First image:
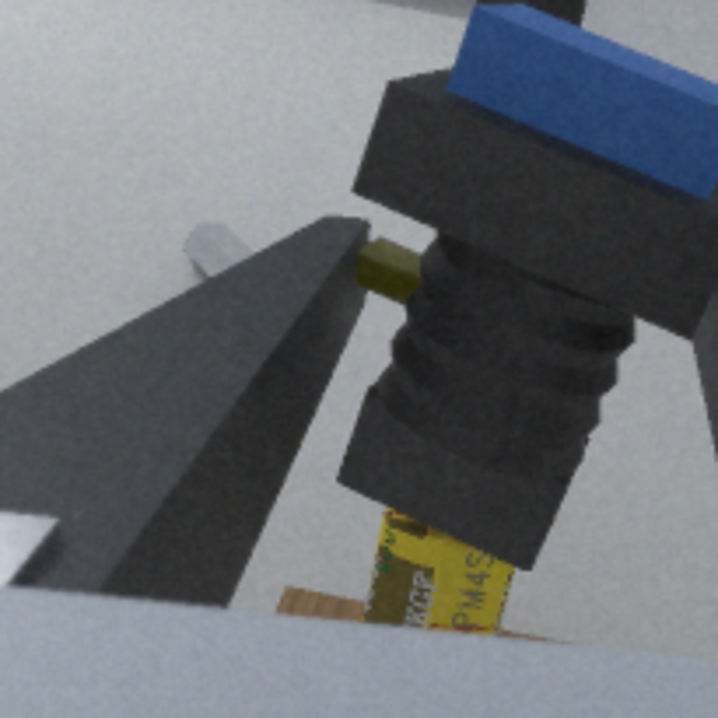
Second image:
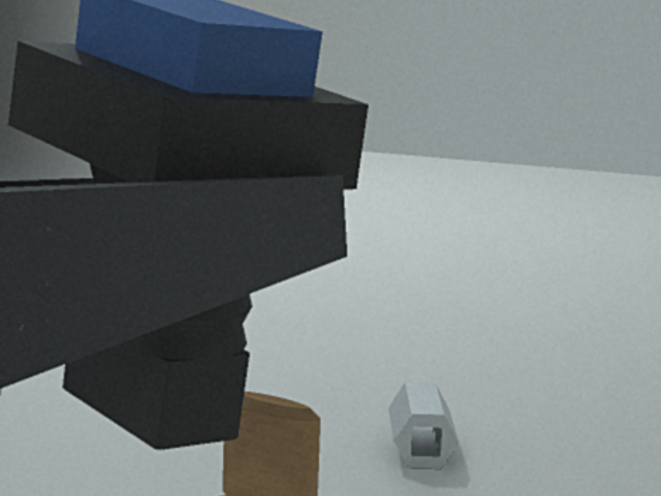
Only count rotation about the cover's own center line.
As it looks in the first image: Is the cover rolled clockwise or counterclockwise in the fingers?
Clockwise
